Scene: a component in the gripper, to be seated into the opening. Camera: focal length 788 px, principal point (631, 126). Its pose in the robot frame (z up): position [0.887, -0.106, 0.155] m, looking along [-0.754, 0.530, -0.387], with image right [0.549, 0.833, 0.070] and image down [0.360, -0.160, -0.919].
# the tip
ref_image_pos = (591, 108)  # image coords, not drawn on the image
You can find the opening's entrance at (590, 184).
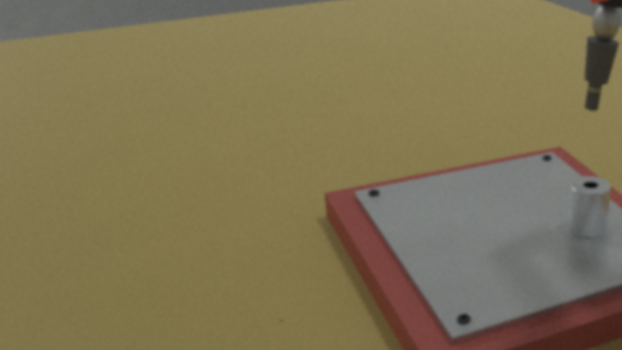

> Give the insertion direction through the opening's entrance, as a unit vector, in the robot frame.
[0.00, 0.00, -1.00]
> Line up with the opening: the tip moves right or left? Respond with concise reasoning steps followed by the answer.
Tip at (591, 108), opening at (590, 184)
Gap along the axis ≈ 28.0 mm
Pushed straight in, it lands at (587, 183)
Its miss has a component of 3.9 px left
Scale that way ≈ 2.88 px/mm
Offset = 3.9 / 2.88 = 1.4 mm
=> Right
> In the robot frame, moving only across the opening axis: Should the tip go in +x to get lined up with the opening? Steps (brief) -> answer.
Move right ≈ 1.3 mm, along [0.53, 0.85, 0.00]
Move away from the camera ≈ -1.2 mm, along [-0.85, 0.53, 0.00]
x: 1.3 × 0.53 + -1.2 × -0.85 = 1.7 mm
=> Yes
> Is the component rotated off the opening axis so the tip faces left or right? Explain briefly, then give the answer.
Tip at (591, 108)
30 mm back along its center line: (606, 21)
If it were straight, that would be at (595, 21)
The difference has a component of 10.7 px right
At about 3.13 px/mm, that's 10.7 / 3.13 = 3.4 mm
Its back end leans asin(3.4 / 30) = 7° that way, so its tip points left
=> Left
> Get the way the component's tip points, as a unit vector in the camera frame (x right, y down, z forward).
[-0.18, 0.92, 0.35]
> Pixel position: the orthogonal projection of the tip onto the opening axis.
(595, 110)
